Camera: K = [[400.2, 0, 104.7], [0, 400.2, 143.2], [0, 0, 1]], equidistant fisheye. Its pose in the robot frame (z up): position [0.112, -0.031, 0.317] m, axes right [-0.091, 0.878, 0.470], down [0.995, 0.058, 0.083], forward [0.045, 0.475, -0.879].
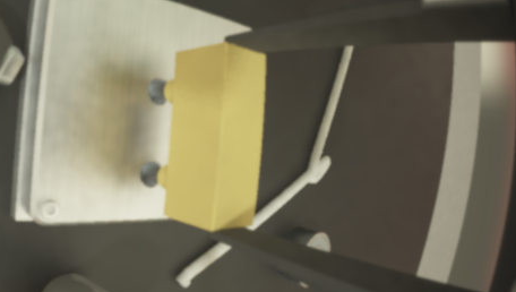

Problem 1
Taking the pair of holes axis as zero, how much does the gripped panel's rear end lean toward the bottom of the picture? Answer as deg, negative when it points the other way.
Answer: -2
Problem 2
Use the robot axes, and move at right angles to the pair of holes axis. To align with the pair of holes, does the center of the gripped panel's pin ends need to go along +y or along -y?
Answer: -y
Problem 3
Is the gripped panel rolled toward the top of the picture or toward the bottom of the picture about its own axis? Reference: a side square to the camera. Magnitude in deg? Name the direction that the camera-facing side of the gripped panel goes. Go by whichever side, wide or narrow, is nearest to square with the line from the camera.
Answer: Up, 2 deg
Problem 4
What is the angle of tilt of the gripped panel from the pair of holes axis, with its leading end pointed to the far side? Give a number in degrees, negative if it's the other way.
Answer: 0
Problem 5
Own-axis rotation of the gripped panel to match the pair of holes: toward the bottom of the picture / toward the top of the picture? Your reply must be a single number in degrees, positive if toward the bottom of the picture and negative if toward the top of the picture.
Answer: 0
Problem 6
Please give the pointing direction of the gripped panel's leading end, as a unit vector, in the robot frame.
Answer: [0.03, -0.01, -1.00]
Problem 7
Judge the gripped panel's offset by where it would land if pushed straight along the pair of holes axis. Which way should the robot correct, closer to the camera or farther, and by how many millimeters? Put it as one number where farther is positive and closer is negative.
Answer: -3 mm
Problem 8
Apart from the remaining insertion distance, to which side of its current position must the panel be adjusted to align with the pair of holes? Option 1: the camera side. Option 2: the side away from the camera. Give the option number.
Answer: 1
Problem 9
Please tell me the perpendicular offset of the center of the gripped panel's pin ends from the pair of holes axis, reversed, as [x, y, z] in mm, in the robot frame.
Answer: [0.0, -2.7, 0.0]
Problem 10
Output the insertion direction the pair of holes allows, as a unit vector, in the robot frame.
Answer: [0.00, 0.00, -1.00]
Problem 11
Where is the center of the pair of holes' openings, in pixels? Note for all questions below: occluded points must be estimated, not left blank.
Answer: [155, 132]
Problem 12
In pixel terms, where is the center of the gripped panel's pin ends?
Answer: [170, 134]
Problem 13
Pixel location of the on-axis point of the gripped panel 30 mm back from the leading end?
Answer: [235, 137]
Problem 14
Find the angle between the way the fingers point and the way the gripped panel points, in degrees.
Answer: 2 deg
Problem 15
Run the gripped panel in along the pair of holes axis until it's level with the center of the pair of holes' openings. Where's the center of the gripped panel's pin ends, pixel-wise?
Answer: [161, 133]
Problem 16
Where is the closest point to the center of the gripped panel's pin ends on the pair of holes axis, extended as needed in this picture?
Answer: [164, 133]
